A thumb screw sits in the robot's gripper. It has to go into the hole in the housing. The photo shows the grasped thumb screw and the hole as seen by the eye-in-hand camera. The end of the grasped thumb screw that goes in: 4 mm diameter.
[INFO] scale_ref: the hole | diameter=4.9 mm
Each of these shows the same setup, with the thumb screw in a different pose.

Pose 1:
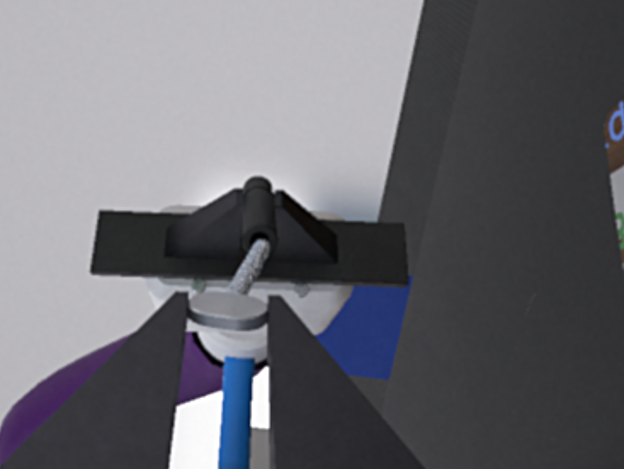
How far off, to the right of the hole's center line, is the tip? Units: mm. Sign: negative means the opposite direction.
+0.4
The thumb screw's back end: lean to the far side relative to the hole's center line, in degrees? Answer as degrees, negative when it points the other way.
-9.5
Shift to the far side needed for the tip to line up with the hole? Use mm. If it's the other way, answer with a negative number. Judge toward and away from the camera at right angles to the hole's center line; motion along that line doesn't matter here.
+1.8
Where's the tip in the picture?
(261, 247)
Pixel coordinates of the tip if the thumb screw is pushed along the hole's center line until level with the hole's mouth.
(261, 234)

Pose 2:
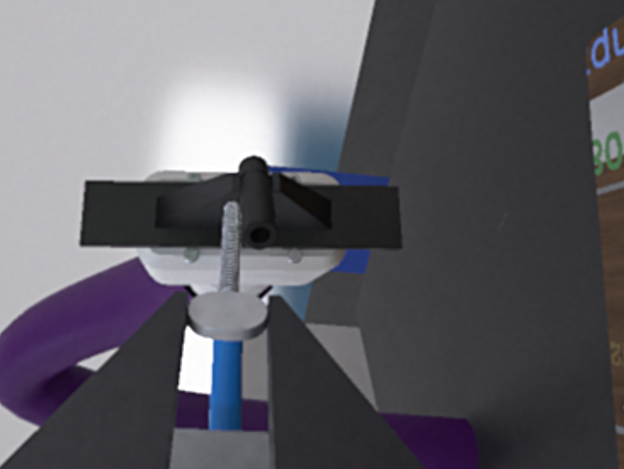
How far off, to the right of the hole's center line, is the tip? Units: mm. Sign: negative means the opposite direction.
-5.9
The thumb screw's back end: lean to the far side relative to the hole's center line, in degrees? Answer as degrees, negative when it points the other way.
-0.8
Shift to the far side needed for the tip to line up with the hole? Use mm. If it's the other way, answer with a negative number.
+8.5
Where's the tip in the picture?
(233, 208)
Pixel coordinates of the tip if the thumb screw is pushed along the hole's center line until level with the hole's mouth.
(232, 207)

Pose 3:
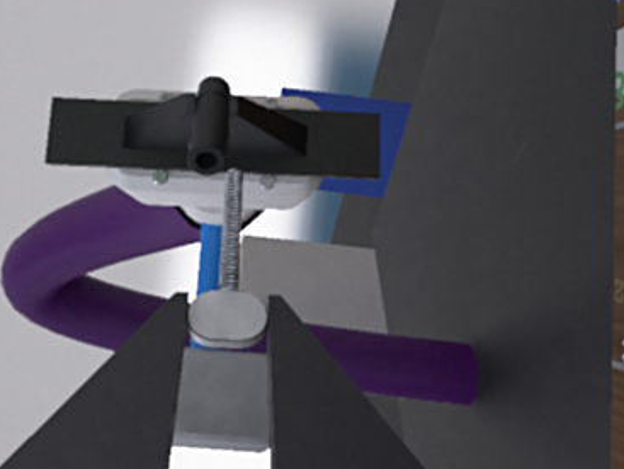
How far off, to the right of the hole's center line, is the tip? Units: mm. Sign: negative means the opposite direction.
+6.4
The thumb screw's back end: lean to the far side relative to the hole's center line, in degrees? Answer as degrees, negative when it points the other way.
+10.1
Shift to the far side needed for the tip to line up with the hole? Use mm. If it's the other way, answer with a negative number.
-1.7
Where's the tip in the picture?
(234, 174)
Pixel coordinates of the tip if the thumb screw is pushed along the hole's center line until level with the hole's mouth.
(234, 169)
